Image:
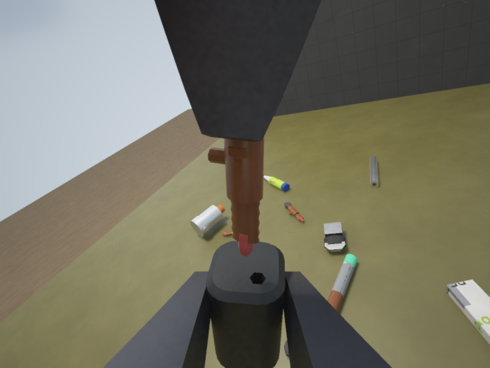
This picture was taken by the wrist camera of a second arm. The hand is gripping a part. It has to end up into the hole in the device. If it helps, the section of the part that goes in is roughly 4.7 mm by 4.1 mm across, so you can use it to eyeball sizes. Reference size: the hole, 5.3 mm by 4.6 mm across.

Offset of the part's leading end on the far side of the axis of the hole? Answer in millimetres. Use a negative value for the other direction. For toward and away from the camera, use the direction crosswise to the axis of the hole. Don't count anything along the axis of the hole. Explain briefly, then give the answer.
Tip at (245, 254), hole at (257, 278)
Gap along the axis ≈ 10.2 mm
Pushed straight in, it lands at (246, 277)
Its miss has a component of 1.3 px farther from the camera
Scale that way ≈ 2.5 px/mm
Offset = 1.3 / 2.5 = 0.5 mm
Answer: 0.5
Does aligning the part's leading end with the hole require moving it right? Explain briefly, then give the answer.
Tip at (245, 254), hole at (257, 278)
Gap along the axis ≈ 10.2 mm
Pushed straight in, it lands at (246, 277)
Its miss has a component of 11.4 px left
Scale that way ≈ 3.07 px/mm
Offset = 11.4 / 3.07 = 3.7 mm
Answer: yes
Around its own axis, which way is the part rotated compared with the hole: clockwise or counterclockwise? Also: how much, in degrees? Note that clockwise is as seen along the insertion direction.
14° clockwise
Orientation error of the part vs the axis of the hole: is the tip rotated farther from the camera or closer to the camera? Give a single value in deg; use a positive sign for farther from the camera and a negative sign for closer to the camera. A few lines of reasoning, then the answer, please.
If it were straight, the part would be seen about 45° from end-on
It's seen about 48° from end-on
Its tail end leans 48 - 45 = 3° farther from the camera, so its tip points closer to the camera
Answer: -3
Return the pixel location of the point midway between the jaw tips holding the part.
(238, 125)
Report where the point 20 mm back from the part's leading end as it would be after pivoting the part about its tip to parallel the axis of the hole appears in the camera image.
(244, 199)
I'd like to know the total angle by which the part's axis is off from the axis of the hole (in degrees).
3
